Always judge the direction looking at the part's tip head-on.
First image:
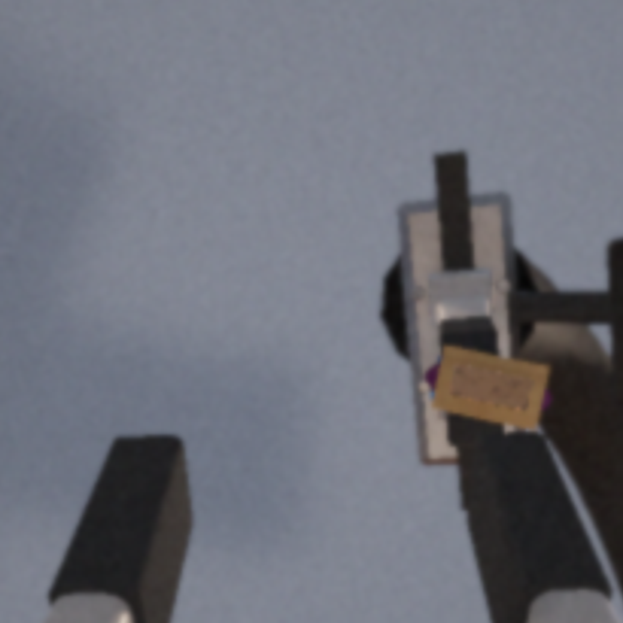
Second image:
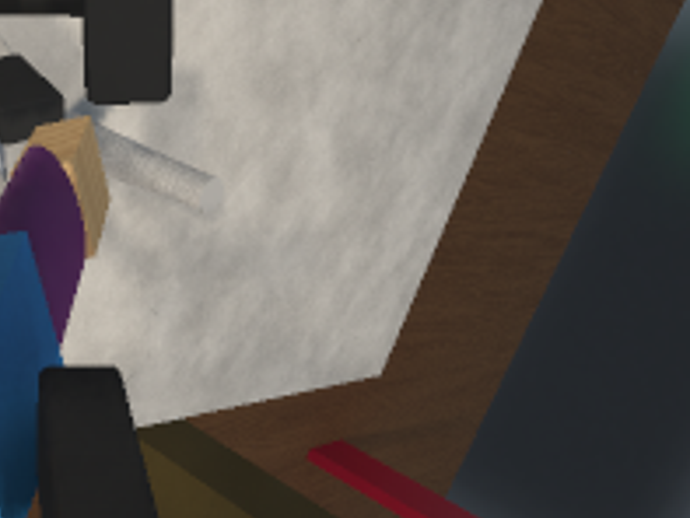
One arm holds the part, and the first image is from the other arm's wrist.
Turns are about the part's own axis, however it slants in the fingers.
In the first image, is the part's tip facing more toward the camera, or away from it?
toward
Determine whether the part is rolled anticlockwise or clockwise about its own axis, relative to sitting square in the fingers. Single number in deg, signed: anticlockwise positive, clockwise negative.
-16
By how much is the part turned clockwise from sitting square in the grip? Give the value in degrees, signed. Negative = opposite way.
16
